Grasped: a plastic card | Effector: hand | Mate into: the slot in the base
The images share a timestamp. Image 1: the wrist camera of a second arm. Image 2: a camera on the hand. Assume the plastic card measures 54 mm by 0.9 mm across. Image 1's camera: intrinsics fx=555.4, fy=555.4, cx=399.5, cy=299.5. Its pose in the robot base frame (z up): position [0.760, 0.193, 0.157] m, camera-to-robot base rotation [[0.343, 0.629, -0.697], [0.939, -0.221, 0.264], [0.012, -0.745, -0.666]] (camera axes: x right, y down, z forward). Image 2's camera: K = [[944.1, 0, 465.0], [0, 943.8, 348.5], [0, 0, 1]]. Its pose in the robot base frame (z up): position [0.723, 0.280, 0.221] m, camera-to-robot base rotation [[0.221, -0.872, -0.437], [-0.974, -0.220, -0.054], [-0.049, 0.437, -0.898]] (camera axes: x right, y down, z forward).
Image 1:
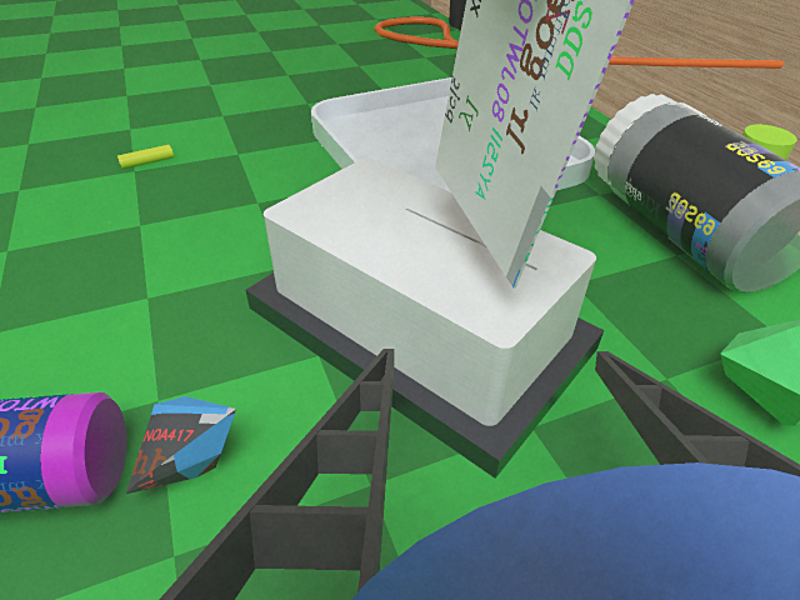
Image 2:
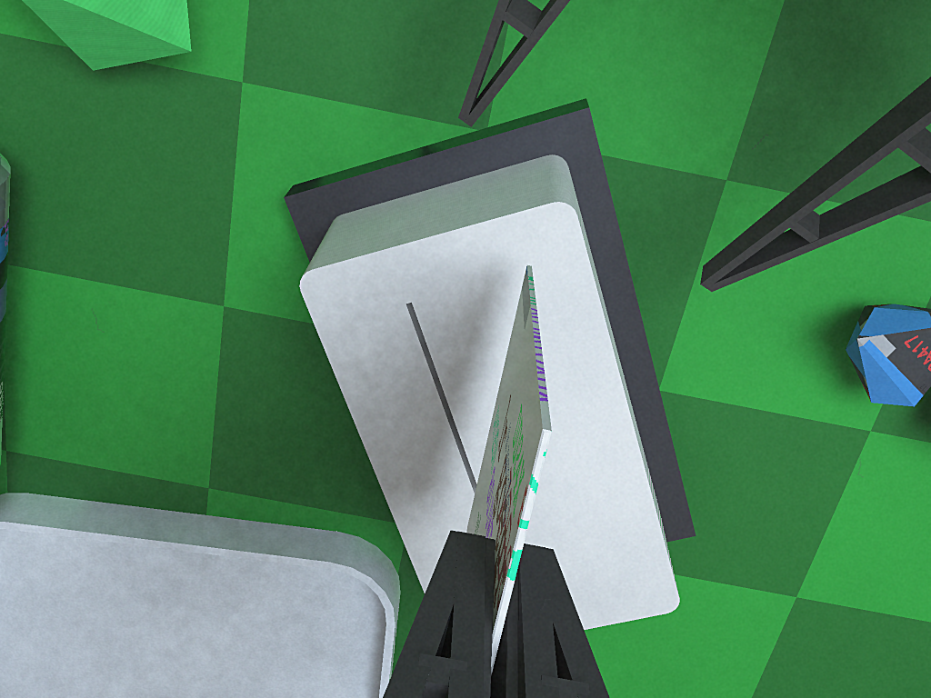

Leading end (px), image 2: (498, 401)

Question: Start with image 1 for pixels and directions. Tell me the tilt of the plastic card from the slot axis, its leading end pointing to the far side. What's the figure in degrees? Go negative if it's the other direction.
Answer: 8

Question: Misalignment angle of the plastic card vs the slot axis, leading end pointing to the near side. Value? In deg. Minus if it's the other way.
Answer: -8
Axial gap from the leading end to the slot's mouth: 17.3 mm

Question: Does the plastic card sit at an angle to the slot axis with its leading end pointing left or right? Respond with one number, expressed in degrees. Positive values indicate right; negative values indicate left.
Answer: -7

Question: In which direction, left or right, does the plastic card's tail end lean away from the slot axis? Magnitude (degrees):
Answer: 7° right
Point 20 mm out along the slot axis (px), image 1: (472, 185)
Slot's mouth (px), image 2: (449, 415)
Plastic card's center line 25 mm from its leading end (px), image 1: (491, 153)
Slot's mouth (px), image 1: (467, 237)
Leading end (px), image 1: (471, 222)
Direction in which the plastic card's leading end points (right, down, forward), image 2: [0.05, -0.27, 0.96]
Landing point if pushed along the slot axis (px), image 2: (499, 360)
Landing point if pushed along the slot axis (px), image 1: (466, 267)

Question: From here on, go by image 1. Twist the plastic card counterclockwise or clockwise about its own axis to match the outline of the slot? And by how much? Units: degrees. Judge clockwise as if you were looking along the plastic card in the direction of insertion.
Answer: 28° counterclockwise

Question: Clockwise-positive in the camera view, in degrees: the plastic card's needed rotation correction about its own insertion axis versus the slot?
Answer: -28°
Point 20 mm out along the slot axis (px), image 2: (442, 466)

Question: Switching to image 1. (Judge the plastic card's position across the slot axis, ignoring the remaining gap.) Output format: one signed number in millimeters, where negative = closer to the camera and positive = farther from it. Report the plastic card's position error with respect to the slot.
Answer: -17.0

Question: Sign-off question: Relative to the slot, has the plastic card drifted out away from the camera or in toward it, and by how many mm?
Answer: In toward the camera, 17.0 mm

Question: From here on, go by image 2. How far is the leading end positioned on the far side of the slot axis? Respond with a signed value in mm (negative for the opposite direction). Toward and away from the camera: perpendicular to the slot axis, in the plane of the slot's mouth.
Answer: -14.1

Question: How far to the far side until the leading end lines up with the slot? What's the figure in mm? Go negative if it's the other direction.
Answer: 14.1
